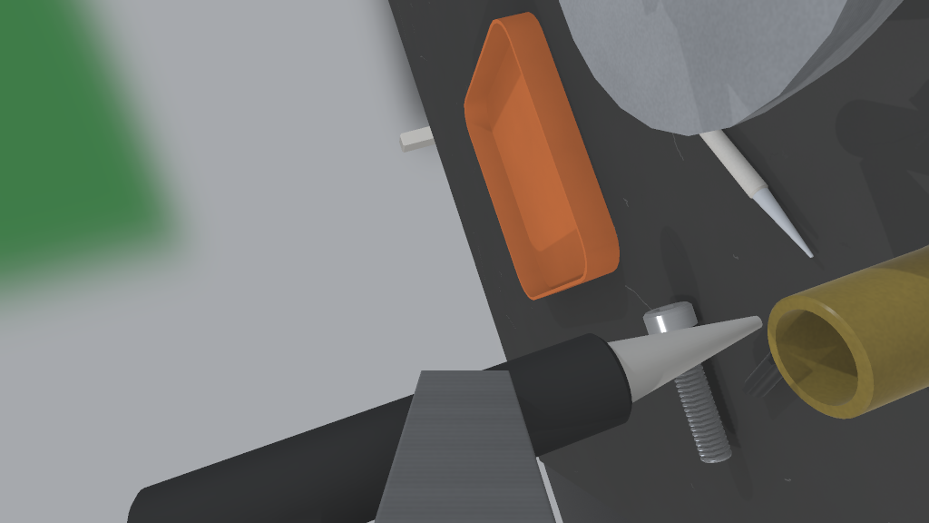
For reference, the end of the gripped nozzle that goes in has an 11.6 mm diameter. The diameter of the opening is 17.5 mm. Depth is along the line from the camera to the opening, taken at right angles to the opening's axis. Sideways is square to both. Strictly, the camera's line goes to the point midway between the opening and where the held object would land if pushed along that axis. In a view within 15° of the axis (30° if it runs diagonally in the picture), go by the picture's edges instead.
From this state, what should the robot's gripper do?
Move the gripped nozzle 0.90 cm toward the bottom of the picture and 0.42 cm nearer to the camera. Then slide it straight in.
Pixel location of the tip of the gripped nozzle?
(757, 321)
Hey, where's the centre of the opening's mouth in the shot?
(813, 357)
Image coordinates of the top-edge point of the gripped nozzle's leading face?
(754, 315)
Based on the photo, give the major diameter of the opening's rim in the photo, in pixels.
109 px
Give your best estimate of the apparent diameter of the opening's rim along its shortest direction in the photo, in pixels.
65 px
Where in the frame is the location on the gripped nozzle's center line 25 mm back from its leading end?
(638, 365)
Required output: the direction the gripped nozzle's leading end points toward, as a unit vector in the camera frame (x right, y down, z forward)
[0.94, -0.29, 0.19]
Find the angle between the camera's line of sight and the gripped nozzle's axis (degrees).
56°
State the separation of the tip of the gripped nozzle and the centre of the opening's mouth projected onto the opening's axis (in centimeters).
0.36 cm
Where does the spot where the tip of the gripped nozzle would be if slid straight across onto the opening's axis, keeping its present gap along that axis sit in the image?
(796, 363)
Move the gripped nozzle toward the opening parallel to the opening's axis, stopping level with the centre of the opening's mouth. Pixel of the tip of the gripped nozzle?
(774, 315)
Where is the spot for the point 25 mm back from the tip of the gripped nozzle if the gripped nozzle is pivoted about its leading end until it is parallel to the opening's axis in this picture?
(638, 365)
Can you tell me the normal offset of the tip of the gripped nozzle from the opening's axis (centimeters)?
0.99 cm
